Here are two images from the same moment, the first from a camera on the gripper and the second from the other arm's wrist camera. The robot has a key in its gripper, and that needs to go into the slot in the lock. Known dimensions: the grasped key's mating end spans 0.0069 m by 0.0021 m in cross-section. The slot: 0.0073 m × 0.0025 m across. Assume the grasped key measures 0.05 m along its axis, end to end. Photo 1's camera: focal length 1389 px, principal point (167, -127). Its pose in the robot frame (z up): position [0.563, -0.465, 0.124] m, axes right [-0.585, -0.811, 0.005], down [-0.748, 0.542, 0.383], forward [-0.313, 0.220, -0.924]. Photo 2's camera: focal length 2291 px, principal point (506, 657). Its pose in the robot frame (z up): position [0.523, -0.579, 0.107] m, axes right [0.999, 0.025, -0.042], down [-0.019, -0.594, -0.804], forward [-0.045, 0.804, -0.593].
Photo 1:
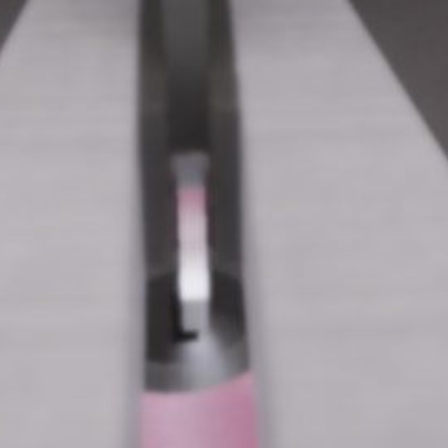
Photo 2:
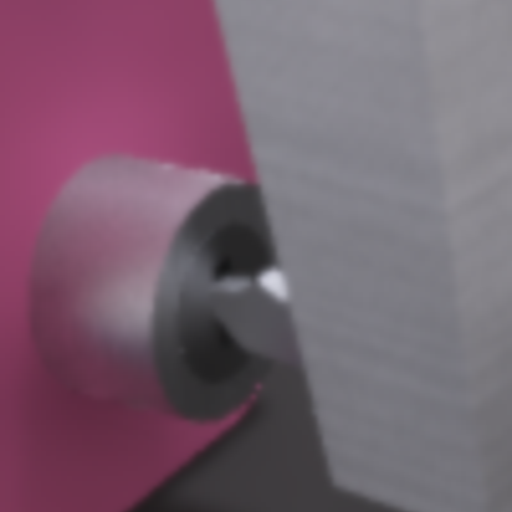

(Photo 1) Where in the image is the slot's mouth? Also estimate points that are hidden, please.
(184, 315)
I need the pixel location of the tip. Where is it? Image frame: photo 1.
(195, 322)
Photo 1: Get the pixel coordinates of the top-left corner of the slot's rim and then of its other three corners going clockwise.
(170, 290), (197, 287), (199, 341), (171, 345)
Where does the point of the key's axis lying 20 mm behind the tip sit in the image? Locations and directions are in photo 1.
(189, 131)
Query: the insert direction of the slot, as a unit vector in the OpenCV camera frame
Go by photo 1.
[0.14, 0.91, 0.38]
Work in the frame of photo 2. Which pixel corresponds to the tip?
(219, 294)
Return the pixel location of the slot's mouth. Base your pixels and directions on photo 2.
(225, 303)
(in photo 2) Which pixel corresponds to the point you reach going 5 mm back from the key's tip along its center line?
(267, 310)
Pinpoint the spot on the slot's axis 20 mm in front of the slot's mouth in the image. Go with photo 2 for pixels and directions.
(443, 354)
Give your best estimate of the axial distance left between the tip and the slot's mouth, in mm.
0.3
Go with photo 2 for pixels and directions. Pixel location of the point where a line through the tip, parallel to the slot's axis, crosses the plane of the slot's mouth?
(216, 294)
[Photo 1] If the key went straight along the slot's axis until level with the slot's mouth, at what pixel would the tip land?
(196, 324)
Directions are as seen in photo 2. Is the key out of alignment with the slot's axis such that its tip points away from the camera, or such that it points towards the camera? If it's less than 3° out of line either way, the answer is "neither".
away
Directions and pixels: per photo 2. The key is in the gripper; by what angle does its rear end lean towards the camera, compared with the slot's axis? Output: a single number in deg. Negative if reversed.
5
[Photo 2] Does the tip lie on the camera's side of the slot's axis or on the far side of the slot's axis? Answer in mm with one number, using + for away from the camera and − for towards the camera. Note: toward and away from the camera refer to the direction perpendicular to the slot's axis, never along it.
-1.6
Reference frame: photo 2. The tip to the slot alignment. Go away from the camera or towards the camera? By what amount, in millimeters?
1.6 mm away
